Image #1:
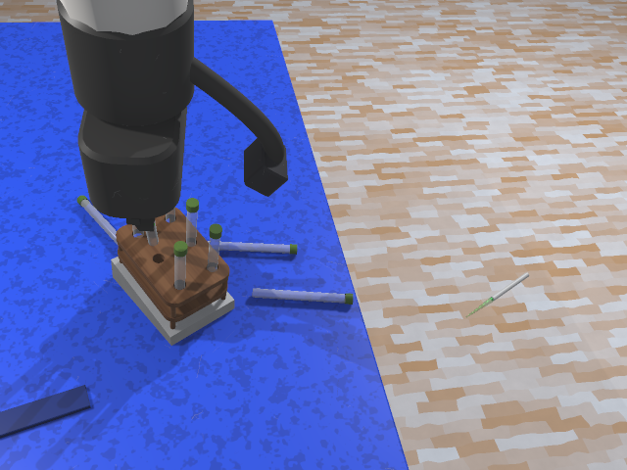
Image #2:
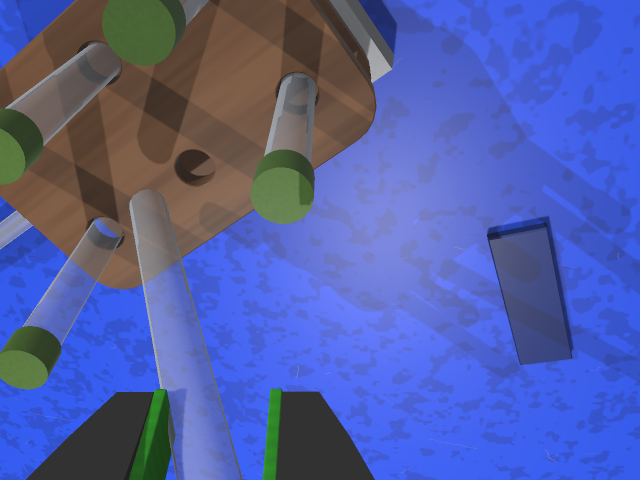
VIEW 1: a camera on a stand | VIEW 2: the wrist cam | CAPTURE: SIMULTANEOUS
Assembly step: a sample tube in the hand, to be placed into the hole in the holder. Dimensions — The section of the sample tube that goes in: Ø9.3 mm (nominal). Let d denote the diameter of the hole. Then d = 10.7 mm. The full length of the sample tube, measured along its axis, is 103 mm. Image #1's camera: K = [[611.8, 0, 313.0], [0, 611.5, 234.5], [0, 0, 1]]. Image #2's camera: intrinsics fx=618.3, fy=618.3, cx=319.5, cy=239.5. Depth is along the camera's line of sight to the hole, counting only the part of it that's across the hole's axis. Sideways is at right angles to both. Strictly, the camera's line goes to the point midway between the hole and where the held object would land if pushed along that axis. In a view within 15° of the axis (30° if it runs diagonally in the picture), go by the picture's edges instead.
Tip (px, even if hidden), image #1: (153, 241)
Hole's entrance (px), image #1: (158, 258)
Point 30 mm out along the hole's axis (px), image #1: (158, 238)
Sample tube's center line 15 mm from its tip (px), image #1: (152, 236)
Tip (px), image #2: (147, 204)
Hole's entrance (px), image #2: (194, 168)
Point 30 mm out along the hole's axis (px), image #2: (170, 222)
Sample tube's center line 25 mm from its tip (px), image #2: (158, 253)
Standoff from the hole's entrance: 10.7 mm
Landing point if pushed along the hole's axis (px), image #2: (157, 185)
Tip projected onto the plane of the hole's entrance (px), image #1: (153, 248)
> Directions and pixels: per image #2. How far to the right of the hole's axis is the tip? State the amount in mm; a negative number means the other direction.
-6.9
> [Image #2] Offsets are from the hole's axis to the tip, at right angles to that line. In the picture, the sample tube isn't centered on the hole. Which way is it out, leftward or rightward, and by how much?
Leftward, 6.9 mm
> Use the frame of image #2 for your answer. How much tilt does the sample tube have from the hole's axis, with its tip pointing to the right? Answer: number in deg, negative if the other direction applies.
-18
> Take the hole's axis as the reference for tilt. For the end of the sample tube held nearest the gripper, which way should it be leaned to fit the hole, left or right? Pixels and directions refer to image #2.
left
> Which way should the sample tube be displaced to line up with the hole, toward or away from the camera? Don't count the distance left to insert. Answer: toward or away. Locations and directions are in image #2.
toward
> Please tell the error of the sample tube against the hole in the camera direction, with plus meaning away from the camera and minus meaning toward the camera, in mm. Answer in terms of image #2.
+10.2 mm
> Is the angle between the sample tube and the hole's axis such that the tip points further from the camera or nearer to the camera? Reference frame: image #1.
Further
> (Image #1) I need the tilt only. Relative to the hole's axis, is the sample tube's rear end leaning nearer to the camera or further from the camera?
Nearer
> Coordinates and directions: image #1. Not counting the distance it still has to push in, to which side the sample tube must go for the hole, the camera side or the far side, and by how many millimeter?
To the camera side, 11.6 mm.
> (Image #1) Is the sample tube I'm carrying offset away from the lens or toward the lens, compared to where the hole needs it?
It's offset away from the lens.
